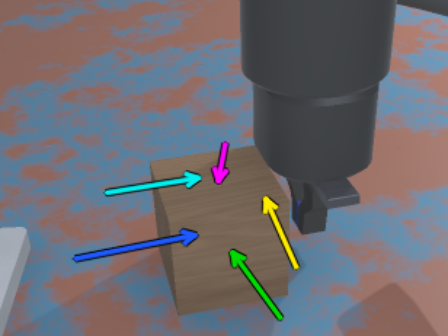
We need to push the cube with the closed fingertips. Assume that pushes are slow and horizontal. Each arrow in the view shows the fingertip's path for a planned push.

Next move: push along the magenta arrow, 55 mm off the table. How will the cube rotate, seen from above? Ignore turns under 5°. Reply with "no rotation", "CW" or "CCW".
no rotation
